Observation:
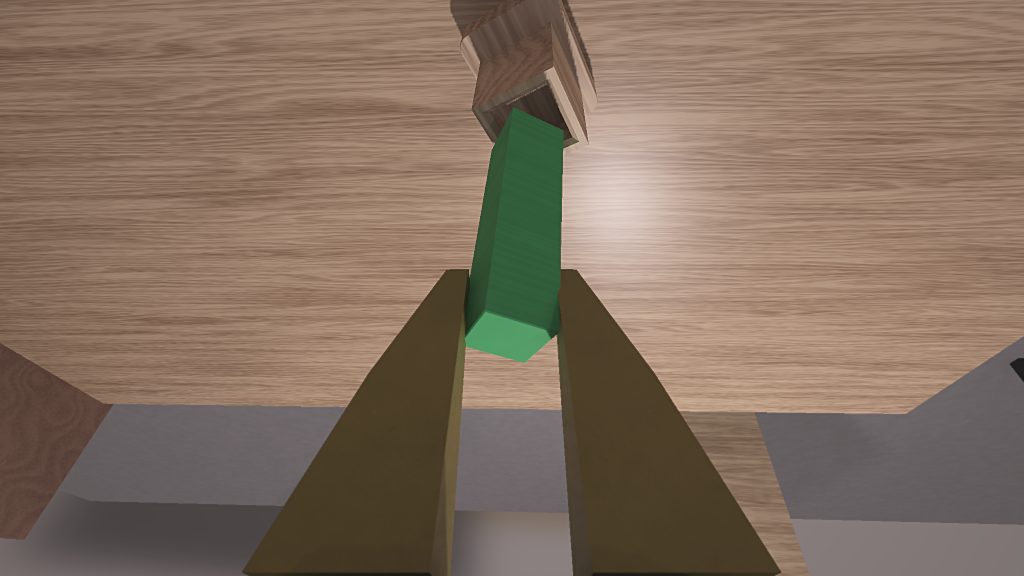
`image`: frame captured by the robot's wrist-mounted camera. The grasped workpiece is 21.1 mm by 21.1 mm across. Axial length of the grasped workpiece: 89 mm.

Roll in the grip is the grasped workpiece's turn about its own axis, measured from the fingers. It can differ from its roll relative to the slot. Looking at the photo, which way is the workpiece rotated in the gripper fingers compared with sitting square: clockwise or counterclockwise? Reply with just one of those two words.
clockwise

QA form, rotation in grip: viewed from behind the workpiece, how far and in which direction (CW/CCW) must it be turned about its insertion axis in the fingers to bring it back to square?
24° CCW

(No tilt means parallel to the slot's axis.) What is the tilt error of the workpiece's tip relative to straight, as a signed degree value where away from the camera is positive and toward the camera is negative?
-4°

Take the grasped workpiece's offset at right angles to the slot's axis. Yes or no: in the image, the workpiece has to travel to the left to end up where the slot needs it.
No

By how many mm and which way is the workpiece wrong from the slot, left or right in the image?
1.9 mm left

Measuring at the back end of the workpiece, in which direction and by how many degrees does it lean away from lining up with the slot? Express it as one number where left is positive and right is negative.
+3°

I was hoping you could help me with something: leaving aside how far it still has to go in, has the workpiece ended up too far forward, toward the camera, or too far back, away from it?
back

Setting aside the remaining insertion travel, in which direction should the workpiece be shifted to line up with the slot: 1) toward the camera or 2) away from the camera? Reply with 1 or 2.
1
